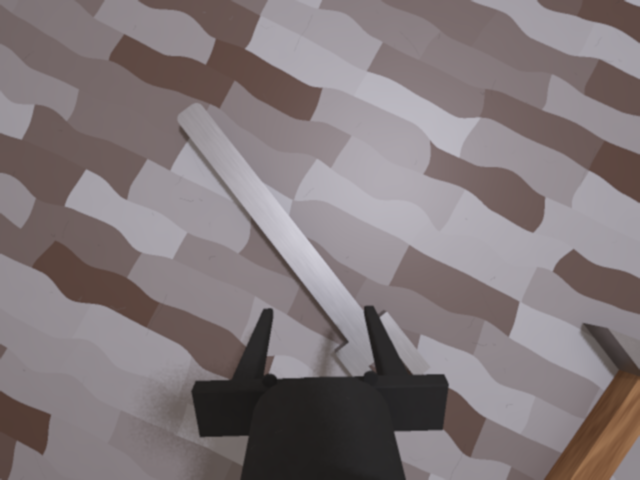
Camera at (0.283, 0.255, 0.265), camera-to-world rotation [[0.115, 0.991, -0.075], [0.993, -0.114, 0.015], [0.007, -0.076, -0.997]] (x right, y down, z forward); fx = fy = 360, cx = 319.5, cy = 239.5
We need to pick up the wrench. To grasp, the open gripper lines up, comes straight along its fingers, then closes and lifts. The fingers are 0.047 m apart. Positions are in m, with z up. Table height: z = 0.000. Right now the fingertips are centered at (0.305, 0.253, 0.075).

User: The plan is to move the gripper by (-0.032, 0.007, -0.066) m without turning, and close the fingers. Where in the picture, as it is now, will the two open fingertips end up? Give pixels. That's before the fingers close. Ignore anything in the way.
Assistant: (289, 254) and (355, 252)

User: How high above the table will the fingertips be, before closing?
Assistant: 0.009 m

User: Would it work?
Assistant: No
